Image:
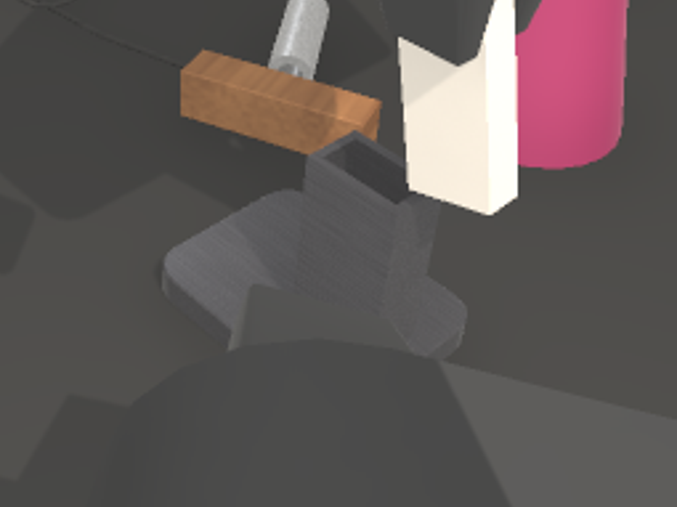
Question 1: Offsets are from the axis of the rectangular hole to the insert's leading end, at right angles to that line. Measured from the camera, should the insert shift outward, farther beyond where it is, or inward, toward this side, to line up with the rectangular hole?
Outward

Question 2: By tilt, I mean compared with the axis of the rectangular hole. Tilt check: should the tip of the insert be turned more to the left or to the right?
left

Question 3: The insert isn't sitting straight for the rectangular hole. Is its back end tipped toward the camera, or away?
Away

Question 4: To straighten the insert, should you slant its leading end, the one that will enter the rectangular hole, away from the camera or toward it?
away

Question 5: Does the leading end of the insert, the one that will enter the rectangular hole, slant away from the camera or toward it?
toward

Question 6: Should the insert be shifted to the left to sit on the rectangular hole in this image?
Yes

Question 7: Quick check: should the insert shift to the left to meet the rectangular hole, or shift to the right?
It should shift to the left.

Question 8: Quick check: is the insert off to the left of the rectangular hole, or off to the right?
It's off to the right.
